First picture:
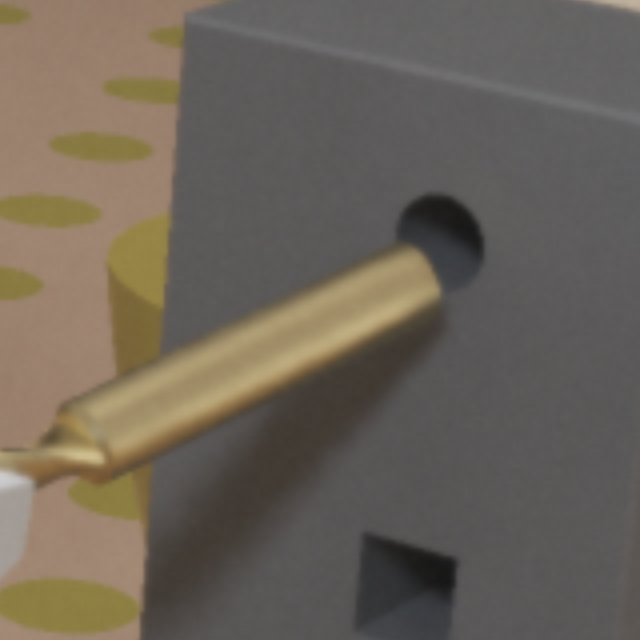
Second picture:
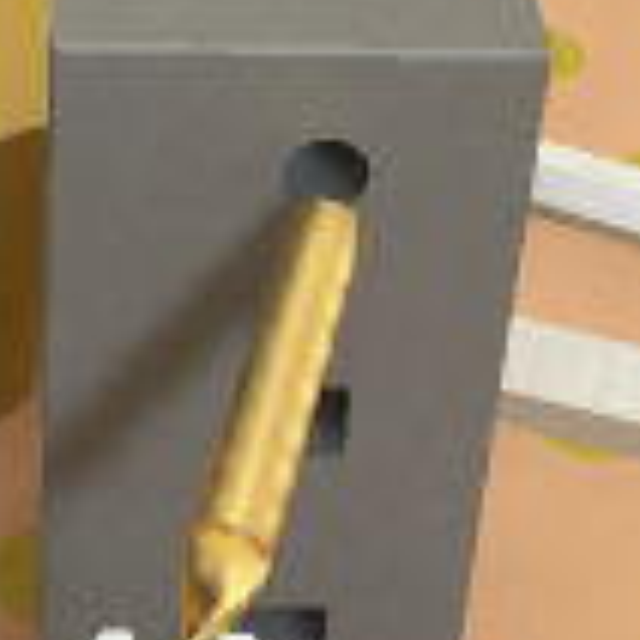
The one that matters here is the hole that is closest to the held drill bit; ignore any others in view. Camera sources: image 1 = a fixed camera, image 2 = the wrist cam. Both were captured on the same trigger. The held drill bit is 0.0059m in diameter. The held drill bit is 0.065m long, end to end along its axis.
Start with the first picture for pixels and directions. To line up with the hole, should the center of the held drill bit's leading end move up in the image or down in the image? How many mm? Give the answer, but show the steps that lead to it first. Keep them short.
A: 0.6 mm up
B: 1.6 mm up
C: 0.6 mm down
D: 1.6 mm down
Leading end at [417, 279], hole at [439, 243]
Gap along the axis ≈ 2.9 mm
Pushed straight in, it lands at [437, 270]
Its miss has a component of 24.2 px down in the image
Scale that way ≈ 14.79 px/mm
Offset = 24.2 / 14.79 = 1.6 mm
Final answer: B
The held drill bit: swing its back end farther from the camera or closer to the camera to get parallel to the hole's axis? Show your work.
Leading end at [417, 279]
30 mm back along its center line: [67, 451]
If it were straight, that would be at [176, 384]
The difference has a component of 149.8 px farther from the camera
At about 12.81 px/mm, that's 149.8 / 12.81 = 11.7 mm
Its back end leans asin(11.7 / 30) = 23° that way, so its leading end points closer to the camera
Final answer: Closer
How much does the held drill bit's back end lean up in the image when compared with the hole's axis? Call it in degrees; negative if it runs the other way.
-2
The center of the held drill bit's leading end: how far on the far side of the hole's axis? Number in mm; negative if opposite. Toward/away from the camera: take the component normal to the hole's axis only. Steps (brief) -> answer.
The first picture: leading end at [417, 279], hole at [439, 243]
The second picture: leading end at [328, 218], hole at [326, 175]
Let g be the gap along the axis, d the offset away from the first picture's camera, and s the offset downward in the first picture
s ≈ 1.6 mm
In the first picture it looks 2.3 mm out along the axis: 0.53 g + 0.85 d = 2.3
In the second picture it looks -0.3 mm across the axis (right is positive): -0.93 d + 0.36 s = -0.3
Solving: g = 2.8 mm, d = 0.9 mm
Final answer: 0.9
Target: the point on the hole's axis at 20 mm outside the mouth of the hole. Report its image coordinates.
[286, 308]
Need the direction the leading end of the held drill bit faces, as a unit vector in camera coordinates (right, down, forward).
[0.77, -0.40, 0.50]
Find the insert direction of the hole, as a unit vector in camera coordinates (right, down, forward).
[0.53, -0.27, 0.80]
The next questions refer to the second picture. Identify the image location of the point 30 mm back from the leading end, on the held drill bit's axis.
[225, 563]
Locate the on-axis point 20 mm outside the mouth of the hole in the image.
[353, 353]
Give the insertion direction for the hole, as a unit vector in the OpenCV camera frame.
[-0.03, -0.49, 0.87]
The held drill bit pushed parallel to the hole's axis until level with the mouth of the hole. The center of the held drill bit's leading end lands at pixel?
[325, 194]
